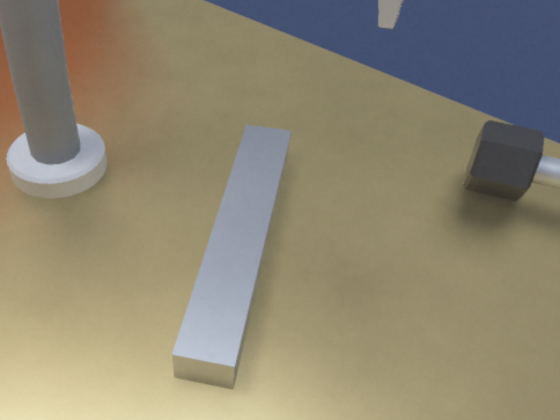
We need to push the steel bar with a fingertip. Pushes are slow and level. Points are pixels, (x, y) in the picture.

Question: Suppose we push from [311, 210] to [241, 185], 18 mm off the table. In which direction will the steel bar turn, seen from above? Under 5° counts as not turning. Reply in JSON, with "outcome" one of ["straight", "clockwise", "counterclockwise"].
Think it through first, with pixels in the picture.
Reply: In the picture, it goes mostly left.
The center of mass is at [240, 236].
The push's line passes above the center of mass.
Pushing left, above the center of mass, turns it counterclockwise.
Answer: {"outcome": "counterclockwise"}
